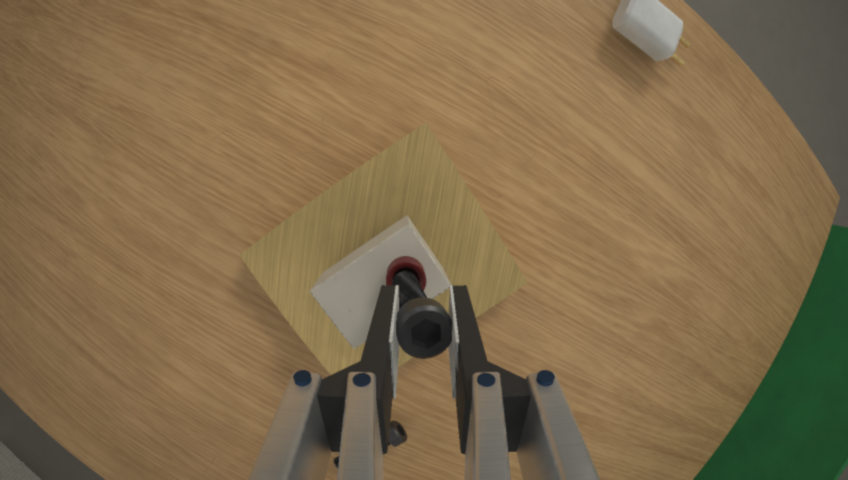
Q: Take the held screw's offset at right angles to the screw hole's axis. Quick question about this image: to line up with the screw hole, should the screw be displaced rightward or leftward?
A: It should be displaced rightward.

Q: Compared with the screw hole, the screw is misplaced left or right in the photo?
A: Left

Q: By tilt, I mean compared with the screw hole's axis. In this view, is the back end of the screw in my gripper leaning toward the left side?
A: No

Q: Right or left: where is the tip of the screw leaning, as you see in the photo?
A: left

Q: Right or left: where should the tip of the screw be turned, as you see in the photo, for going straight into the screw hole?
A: right
